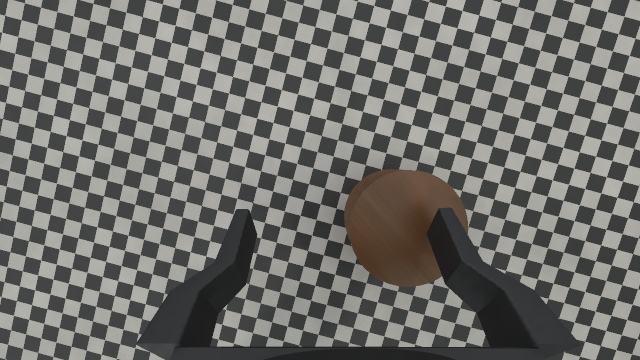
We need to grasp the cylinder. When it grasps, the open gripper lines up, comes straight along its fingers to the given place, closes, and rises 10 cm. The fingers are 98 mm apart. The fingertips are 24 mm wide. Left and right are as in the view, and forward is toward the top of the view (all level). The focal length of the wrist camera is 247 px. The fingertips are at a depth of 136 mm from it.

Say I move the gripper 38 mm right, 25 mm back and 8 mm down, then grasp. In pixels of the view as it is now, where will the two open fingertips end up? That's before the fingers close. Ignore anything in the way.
(321, 261) and (490, 261)

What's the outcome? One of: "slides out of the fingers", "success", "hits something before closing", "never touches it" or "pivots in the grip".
slides out of the fingers

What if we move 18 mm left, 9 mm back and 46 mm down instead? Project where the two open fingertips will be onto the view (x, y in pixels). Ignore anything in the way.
(247, 220) and (380, 219)

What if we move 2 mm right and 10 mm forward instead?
(256, 205) and (435, 204)

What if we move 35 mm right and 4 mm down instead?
(317, 221) and (491, 220)
